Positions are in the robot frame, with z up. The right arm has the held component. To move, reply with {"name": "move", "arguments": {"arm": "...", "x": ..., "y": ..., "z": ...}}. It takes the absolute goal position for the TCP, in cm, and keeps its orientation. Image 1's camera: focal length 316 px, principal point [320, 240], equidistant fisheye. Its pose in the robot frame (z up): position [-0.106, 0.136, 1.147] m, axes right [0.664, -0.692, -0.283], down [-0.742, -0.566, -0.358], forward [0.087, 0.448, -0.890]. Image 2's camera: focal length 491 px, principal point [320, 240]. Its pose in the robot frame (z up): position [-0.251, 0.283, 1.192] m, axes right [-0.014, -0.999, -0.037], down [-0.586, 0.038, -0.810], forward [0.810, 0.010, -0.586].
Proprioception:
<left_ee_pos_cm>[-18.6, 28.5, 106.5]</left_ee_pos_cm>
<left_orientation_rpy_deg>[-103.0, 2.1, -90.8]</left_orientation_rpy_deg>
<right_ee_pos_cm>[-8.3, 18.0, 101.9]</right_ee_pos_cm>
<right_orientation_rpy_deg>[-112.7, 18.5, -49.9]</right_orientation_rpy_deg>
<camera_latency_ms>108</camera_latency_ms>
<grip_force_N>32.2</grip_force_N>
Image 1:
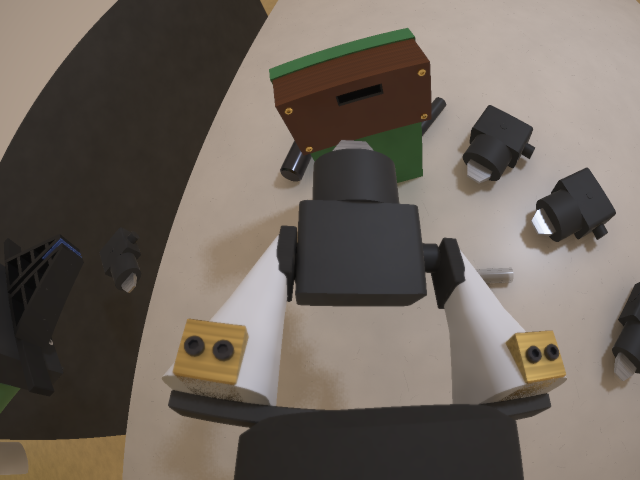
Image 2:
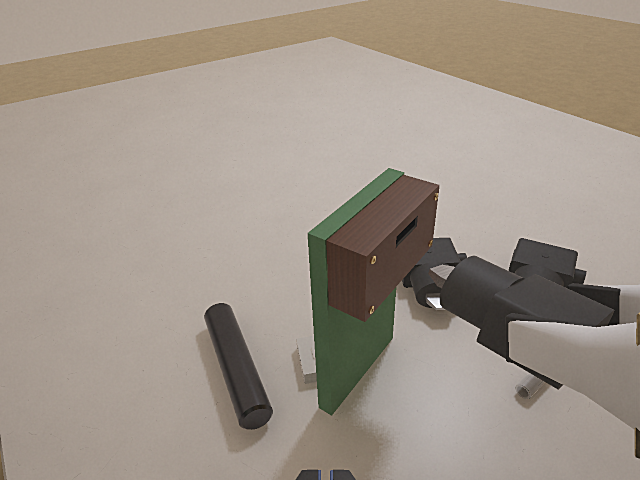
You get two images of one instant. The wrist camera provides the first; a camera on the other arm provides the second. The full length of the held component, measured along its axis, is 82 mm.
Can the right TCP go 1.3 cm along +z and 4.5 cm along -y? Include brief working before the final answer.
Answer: Now at [-8.3, 18.0, 101.9]
Move by [0.0, -4.5, 1.3]
x: -8.3 + 0.0 = -8.3
y: 18.0 - 4.5 = 13.5
z: 101.9 + 1.3 = 103.2
=> {"name": "move", "arguments": {"arm": "right", "x": -8.3, "y": 13.5, "z": 103.2}}
